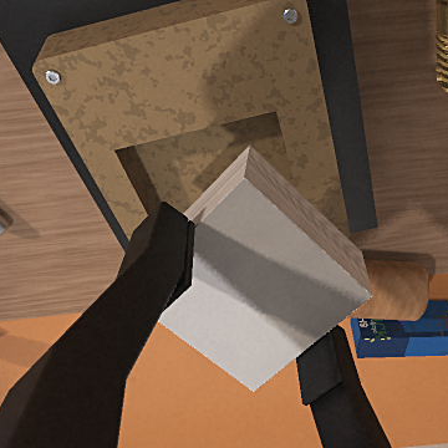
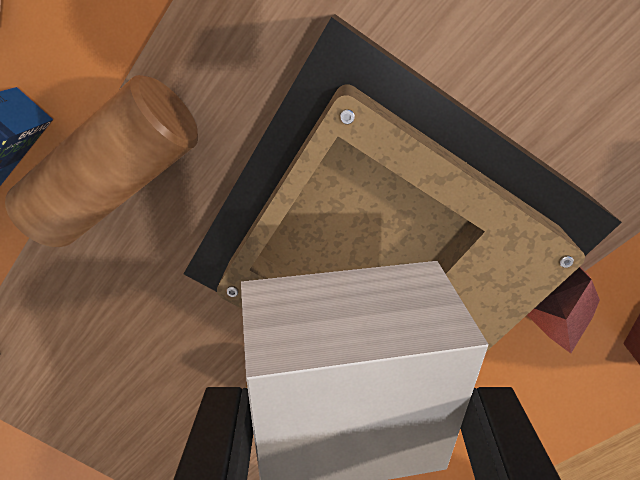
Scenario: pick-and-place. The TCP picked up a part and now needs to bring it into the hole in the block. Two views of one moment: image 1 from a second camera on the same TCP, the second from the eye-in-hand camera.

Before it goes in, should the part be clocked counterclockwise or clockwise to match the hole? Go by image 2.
clockwise
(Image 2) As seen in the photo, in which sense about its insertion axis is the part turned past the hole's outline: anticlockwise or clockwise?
anticlockwise
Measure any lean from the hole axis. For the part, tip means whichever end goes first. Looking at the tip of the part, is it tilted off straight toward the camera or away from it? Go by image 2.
Toward
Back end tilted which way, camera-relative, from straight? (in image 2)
Away from the camera.
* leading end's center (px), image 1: [254, 251]
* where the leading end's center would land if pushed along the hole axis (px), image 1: [251, 191]
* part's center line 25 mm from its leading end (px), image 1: [250, 288]
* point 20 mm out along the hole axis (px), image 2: [363, 283]
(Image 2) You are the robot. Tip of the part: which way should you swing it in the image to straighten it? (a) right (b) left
a
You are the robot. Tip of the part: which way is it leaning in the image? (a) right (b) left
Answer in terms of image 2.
b
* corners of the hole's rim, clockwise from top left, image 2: [337, 136], [485, 231], [381, 343], [249, 270]
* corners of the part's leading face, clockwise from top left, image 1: [250, 144], [361, 251], [257, 339], [146, 251]
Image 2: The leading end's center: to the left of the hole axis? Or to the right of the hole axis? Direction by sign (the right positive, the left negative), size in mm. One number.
-7
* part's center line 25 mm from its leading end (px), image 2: [359, 414]
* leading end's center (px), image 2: [338, 338]
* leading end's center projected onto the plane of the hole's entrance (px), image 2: [341, 275]
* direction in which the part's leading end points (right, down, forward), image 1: [-0.02, -0.52, 0.86]
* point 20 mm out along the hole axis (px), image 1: [219, 231]
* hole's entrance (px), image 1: [219, 197]
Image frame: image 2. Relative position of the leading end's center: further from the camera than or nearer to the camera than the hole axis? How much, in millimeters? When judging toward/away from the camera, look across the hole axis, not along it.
further, 10 mm
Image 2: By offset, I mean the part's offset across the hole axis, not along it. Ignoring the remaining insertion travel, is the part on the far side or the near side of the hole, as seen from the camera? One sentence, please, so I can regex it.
It is on the far side.
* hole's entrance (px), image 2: [362, 251]
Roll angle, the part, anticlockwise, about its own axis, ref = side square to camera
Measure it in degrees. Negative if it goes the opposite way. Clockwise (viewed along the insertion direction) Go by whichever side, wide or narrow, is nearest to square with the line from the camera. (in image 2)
-12
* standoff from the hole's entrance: 34 mm
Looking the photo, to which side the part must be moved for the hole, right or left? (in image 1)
Left
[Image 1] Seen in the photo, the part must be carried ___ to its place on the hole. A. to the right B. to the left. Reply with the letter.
B
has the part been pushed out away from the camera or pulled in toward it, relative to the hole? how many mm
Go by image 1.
pulled in toward the camera, 3 mm
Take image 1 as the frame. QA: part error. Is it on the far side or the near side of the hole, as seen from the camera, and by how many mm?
Near side, 3 mm
